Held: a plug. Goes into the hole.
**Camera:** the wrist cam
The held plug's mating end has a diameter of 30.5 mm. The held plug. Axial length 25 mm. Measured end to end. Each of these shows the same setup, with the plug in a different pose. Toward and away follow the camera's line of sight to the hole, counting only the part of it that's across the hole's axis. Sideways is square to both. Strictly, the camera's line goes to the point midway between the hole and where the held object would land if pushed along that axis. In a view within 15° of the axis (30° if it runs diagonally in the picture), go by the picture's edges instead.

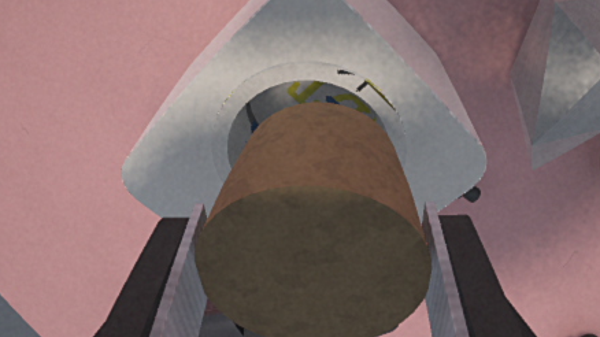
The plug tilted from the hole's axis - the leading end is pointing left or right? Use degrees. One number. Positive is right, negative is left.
+1
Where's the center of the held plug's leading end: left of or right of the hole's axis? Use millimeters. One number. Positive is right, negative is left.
+2.4
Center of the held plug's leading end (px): [320, 172]
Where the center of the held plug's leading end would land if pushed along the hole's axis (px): [321, 153]

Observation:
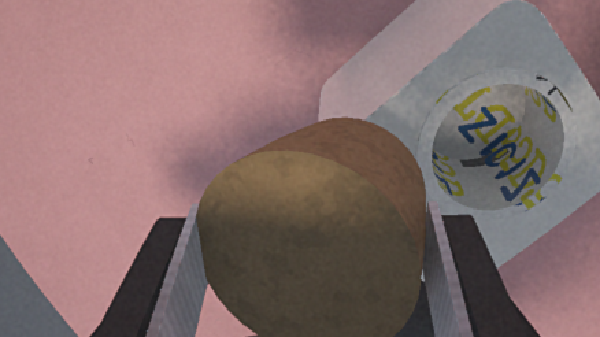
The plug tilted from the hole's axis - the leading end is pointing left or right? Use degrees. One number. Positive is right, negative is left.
+12
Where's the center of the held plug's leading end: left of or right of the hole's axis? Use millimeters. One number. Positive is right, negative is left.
-30.6
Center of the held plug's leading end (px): [348, 192]
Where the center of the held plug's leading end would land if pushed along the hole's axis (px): [347, 152]

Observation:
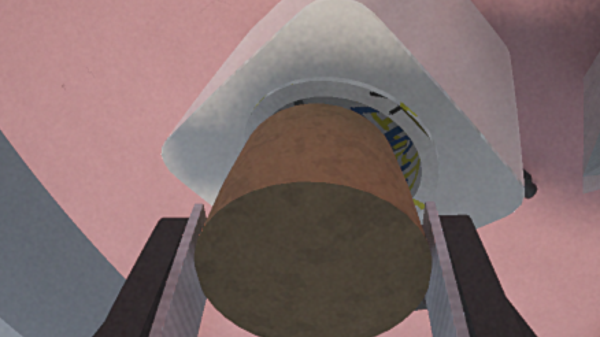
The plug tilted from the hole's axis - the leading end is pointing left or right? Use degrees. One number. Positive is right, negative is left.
-10
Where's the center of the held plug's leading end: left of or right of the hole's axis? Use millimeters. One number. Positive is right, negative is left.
-3.0
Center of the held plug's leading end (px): [317, 173]
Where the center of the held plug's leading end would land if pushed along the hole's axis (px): [323, 158]
